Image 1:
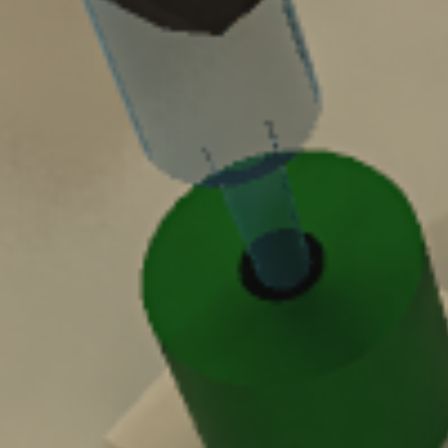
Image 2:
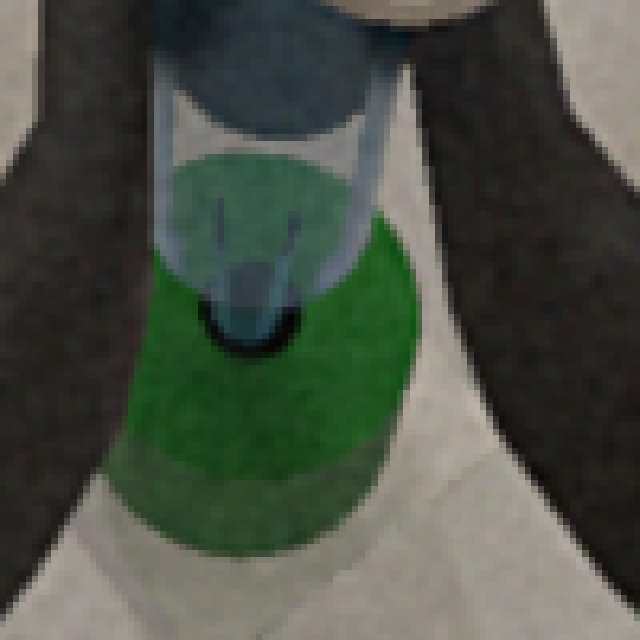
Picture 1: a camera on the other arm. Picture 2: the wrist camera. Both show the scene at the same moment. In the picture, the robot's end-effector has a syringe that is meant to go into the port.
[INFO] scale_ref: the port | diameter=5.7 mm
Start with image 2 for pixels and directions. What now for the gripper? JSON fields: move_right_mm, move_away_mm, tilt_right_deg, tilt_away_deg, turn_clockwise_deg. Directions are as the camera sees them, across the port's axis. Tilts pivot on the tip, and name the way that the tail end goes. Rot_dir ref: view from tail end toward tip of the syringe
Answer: {"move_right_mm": 0.3, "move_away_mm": 0.1, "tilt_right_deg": 0, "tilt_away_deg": 0, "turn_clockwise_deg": 0}
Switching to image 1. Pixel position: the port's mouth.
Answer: [282, 264]
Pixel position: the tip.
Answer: [283, 266]
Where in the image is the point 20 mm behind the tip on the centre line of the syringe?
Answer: [215, 74]
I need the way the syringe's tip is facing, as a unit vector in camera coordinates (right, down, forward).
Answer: [0.11, 0.53, 0.84]
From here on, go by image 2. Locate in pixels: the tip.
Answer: [245, 310]
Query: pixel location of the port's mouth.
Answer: [251, 310]
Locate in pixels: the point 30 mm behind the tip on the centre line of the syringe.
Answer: [271, 90]
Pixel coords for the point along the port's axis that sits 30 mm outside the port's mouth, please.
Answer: [279, 88]
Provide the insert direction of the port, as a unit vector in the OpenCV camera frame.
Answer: [0.00, 0.50, 0.86]
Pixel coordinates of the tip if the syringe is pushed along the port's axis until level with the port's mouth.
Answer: [245, 311]
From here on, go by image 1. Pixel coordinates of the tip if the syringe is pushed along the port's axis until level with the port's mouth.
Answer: [284, 268]
